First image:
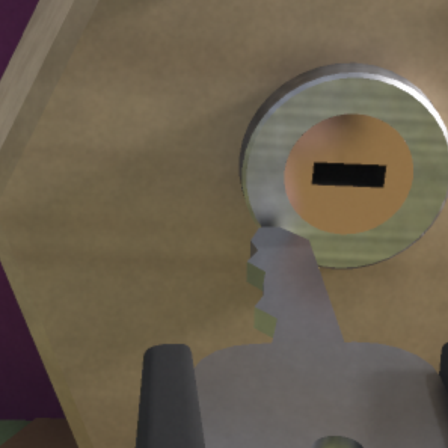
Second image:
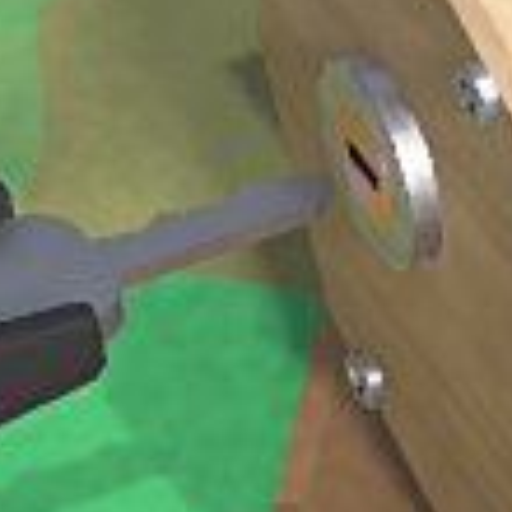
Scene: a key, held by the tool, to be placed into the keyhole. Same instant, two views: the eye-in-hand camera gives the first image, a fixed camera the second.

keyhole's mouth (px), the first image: (348, 174)
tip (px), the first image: (269, 237)
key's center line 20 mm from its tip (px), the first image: (297, 334)
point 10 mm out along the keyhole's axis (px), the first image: (366, 216)
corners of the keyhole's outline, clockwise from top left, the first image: (313, 161), (386, 164), (383, 187), (311, 184)
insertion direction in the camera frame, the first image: [-0.07, -0.34, 0.94]
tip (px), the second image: (328, 184)
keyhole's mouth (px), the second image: (363, 166)
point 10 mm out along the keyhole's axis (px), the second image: (268, 199)
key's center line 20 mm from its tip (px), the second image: (141, 250)
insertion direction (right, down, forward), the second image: [0.90, -0.35, 0.28]
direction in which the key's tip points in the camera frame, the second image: [0.89, -0.36, 0.28]
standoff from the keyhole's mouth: 1.0 mm
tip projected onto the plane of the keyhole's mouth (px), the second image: (338, 180)
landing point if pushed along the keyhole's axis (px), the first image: (268, 232)
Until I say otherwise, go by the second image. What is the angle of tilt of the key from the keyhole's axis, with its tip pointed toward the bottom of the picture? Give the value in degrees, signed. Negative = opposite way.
0
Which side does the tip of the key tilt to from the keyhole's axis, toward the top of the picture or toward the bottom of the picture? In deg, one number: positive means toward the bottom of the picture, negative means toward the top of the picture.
0
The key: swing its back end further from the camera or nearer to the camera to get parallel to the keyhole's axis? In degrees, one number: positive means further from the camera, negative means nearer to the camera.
+1
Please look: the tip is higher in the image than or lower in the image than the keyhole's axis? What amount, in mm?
lower, 0.5 mm
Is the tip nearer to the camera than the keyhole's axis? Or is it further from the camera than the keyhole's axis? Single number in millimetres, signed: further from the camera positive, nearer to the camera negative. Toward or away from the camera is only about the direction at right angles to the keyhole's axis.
+10.0
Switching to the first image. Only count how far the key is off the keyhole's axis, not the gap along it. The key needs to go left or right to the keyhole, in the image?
Right
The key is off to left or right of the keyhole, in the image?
Left
